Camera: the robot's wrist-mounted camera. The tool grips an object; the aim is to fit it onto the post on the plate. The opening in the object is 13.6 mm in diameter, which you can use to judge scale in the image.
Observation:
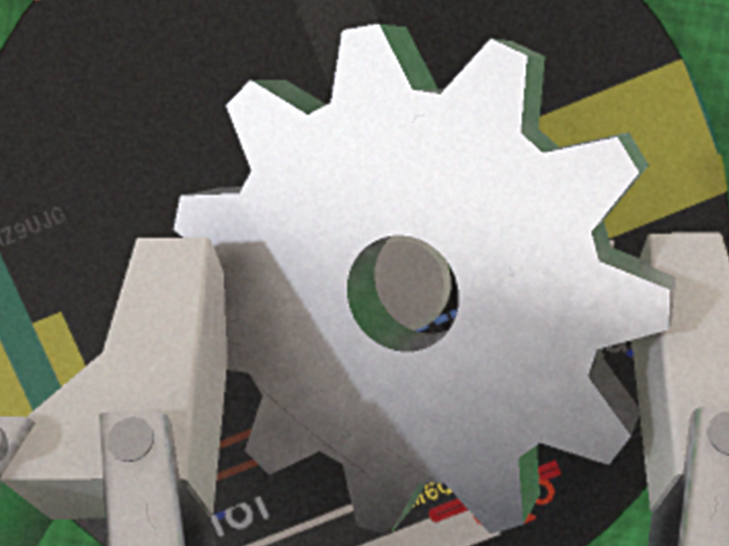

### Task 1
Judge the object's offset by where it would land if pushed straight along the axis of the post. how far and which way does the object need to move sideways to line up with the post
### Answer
3 mm left

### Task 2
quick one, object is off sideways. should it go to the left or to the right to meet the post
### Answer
to the left

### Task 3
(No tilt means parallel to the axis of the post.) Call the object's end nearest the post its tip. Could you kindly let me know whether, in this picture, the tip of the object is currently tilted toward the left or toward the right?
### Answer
The tip is tilted toward the right.

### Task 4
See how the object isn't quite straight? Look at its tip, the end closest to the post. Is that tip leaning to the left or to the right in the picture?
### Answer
Right

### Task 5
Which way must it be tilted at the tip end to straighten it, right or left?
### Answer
left

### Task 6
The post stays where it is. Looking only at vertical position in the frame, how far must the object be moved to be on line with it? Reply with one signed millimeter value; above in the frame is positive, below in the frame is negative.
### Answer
-2 mm

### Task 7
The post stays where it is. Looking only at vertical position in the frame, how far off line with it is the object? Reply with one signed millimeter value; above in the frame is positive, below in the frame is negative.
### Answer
+2 mm

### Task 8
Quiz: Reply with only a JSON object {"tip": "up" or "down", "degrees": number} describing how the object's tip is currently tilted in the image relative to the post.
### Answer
{"tip": "up", "degrees": 4.8}
